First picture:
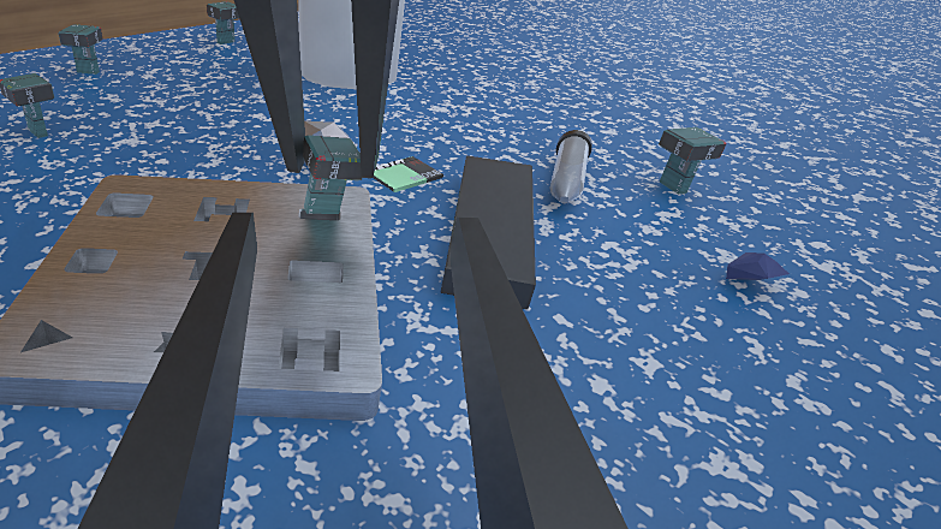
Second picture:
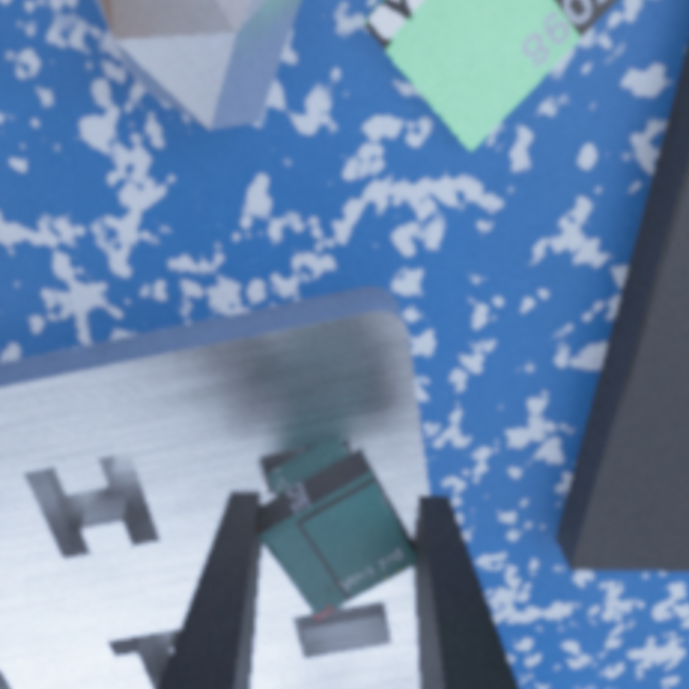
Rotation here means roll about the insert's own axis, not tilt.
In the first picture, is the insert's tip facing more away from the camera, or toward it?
Away
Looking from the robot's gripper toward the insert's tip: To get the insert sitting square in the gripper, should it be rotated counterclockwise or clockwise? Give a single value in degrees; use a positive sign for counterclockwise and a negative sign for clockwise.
-29
